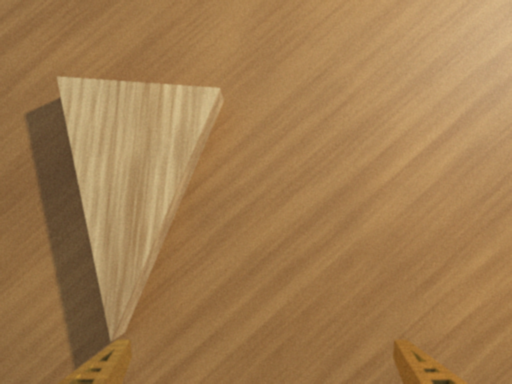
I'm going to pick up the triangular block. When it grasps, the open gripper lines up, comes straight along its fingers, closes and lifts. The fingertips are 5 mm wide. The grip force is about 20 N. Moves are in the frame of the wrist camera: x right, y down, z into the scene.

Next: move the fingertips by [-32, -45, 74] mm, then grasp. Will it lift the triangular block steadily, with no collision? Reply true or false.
false

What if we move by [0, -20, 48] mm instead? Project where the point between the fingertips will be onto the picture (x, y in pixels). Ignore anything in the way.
[260, 246]
